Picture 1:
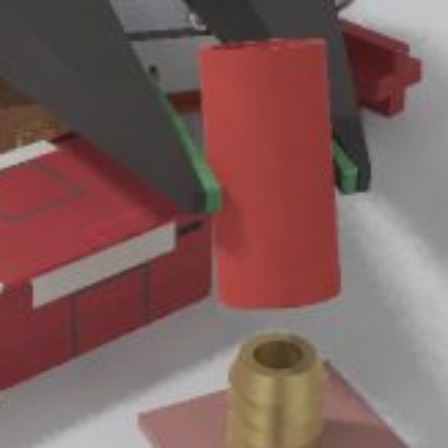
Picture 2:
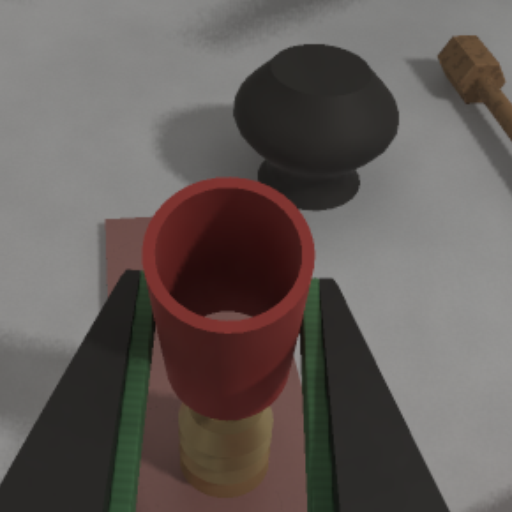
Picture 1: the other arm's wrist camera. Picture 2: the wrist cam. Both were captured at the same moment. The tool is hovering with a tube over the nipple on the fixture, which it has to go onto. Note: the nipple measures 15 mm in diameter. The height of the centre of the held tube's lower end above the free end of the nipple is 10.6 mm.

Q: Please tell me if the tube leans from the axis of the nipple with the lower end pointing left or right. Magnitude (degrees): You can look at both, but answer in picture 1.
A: right, 6 degrees

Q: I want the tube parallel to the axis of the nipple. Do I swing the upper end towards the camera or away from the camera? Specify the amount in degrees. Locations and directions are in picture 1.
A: towards, 20 degrees

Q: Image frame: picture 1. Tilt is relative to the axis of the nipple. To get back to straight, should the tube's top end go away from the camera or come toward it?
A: Toward
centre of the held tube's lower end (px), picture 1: x=280, y=295
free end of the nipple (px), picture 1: x=278, y=354
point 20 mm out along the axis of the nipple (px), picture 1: x=282, y=241
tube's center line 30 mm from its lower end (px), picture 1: x=265, y=91
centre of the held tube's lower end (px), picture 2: x=227, y=360
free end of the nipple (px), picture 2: x=226, y=403
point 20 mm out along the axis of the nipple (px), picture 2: x=229, y=317
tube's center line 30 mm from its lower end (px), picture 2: x=228, y=277
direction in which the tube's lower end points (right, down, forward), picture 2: [-0.06, 0.53, 0.84]
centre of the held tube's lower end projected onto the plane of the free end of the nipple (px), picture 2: x=226, y=403
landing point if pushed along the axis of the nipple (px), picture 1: x=277, y=354
